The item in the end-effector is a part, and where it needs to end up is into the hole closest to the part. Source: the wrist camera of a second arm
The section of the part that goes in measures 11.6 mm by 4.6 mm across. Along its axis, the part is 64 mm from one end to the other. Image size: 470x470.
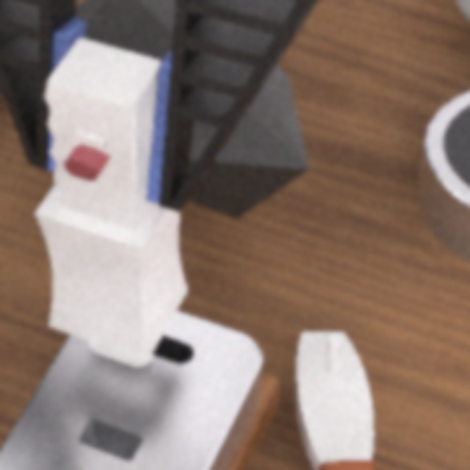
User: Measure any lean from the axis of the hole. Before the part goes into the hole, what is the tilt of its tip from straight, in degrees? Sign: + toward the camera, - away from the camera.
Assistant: +2°

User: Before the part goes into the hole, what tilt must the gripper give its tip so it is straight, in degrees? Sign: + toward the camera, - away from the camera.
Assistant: -2°

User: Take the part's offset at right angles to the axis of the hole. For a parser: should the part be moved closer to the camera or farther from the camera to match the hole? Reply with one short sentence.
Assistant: It should be moved farther from the camera.

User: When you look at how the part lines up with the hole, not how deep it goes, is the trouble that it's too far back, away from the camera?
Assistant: No

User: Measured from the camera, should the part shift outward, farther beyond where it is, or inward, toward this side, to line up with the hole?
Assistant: Outward

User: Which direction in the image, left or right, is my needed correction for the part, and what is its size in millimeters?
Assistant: Right, 7.3 mm

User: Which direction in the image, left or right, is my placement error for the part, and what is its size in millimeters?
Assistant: Left, 7.3 mm

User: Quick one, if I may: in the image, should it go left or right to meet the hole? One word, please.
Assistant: right
